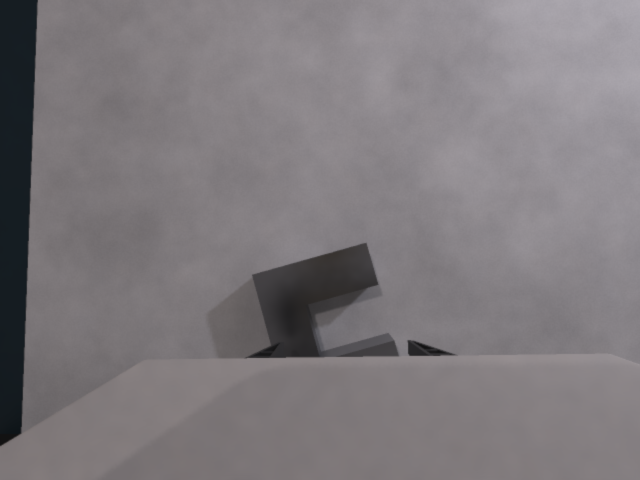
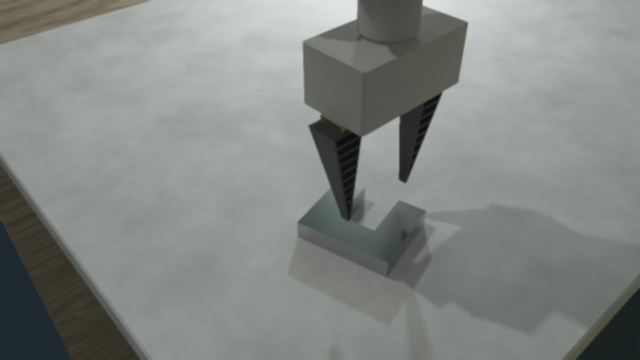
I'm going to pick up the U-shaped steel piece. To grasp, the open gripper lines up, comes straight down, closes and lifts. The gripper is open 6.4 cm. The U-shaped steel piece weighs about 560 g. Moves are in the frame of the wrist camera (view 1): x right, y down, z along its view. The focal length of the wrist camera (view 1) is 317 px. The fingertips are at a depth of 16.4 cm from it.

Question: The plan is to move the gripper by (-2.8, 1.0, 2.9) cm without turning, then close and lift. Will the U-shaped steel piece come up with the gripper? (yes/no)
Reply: no

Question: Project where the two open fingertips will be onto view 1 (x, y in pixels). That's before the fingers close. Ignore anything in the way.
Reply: (242, 348) and (347, 347)

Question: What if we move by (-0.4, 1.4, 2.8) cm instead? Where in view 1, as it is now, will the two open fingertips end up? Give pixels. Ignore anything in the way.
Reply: (282, 355) and (388, 354)

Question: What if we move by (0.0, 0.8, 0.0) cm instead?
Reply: (283, 364) and (407, 363)

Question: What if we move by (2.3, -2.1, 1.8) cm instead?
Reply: (327, 301) and (439, 299)

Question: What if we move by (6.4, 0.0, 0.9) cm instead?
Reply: (402, 342) and (520, 341)

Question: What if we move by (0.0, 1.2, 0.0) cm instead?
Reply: (283, 372) and (407, 370)

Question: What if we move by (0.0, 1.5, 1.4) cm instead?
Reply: (286, 366) and (400, 365)

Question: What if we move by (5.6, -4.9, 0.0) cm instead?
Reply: (392, 253) and (517, 251)

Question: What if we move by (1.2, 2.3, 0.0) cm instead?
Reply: (306, 392) and (430, 391)
